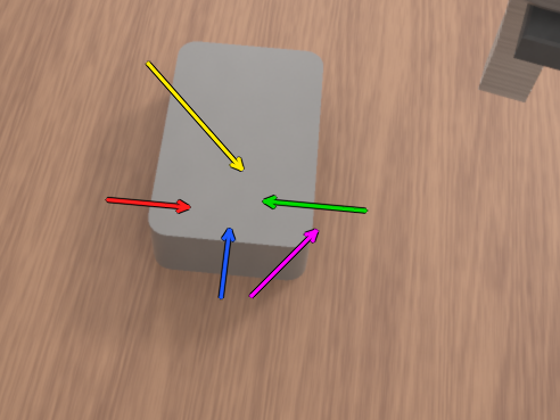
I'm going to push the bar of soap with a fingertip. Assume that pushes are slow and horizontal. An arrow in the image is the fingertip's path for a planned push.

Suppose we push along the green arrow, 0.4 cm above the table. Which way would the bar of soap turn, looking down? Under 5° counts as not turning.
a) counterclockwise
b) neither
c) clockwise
c
